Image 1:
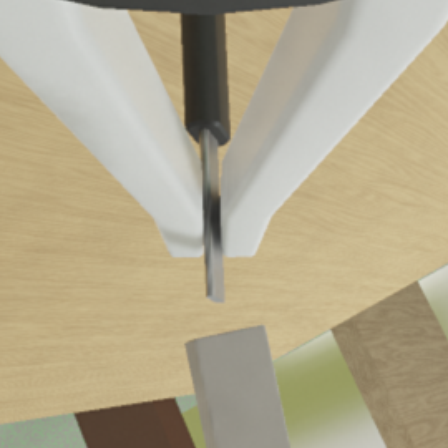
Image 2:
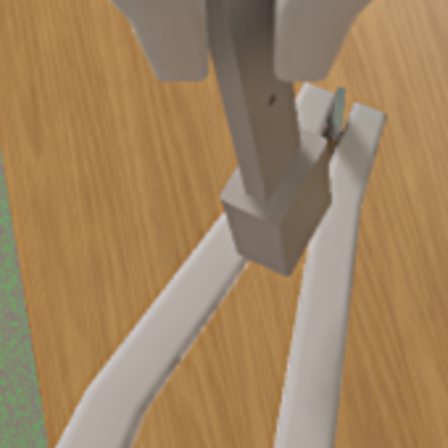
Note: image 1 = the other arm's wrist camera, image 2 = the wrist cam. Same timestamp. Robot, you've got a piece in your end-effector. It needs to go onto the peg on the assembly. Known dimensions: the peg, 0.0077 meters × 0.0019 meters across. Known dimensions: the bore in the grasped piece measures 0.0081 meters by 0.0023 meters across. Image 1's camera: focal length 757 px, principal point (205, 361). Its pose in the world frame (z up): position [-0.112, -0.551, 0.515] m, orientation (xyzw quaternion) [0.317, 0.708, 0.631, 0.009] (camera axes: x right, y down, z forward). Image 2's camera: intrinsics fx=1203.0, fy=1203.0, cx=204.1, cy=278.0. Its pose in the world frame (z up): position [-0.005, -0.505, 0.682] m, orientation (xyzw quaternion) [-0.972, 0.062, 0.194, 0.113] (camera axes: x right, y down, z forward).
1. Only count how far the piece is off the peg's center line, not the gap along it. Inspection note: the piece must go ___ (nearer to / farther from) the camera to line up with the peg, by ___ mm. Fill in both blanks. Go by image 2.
Farther from, 27 mm
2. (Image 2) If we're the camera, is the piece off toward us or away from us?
toward us
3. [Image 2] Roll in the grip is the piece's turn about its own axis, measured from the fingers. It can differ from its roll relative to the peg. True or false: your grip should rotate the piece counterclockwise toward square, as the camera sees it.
True
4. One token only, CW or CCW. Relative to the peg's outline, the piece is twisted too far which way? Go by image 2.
CW
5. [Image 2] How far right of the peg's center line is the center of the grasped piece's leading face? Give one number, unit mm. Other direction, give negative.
-5
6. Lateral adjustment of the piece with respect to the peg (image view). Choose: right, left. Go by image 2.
Right
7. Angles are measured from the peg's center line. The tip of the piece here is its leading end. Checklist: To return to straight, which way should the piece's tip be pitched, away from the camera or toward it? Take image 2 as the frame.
The tip should be pitched 8.8° away from the camera.
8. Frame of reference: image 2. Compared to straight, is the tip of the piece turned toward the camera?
Yes
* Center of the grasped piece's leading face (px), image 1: (222, 333)
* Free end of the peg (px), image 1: (215, 299)
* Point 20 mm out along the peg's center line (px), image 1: (220, 403)
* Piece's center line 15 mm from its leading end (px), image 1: (241, 428)
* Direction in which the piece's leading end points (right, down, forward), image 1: [-0.21, -0.98, -0.02]
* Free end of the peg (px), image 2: (339, 106)
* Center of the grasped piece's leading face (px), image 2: (284, 226)
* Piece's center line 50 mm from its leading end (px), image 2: (258, 87)
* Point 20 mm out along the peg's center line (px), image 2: (348, 70)
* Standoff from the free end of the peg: 11 mm
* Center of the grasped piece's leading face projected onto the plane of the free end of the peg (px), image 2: (282, 238)
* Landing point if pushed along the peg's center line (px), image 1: (219, 266)
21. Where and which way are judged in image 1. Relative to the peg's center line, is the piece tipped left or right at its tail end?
Right
